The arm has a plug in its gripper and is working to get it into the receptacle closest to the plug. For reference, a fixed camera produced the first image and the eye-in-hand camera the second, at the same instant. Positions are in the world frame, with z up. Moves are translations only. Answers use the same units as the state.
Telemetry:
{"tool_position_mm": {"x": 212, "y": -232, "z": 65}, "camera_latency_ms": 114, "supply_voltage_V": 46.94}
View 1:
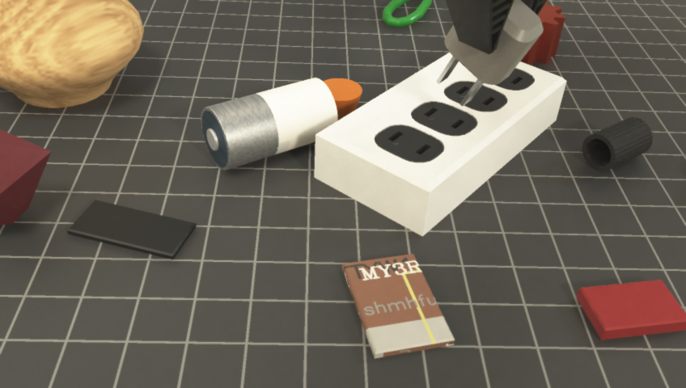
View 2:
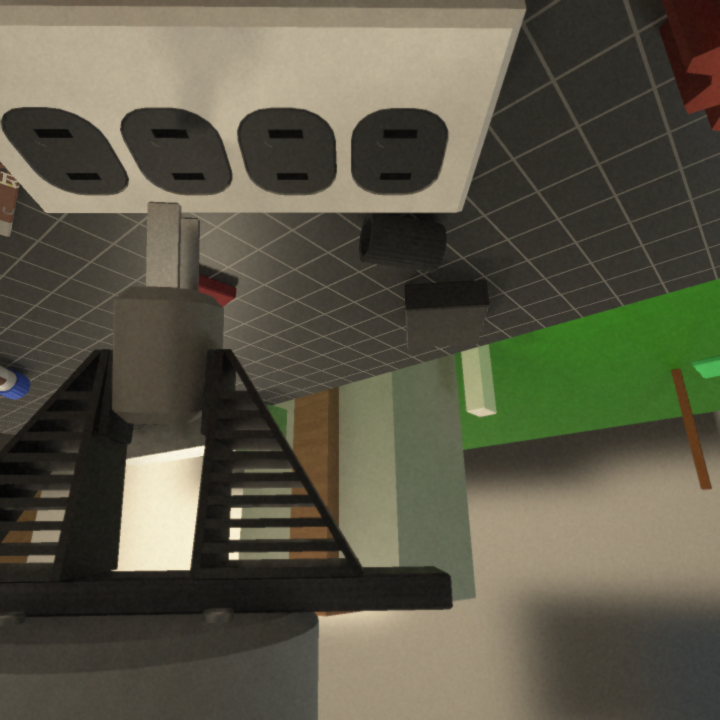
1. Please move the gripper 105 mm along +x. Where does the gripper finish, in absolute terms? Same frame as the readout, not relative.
{"x": 317, "y": -232, "z": 65}
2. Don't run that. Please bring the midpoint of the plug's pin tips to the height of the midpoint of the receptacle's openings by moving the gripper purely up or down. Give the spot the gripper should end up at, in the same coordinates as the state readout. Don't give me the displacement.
{"x": 212, "y": -232, "z": 52}
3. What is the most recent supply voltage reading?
46.94 V
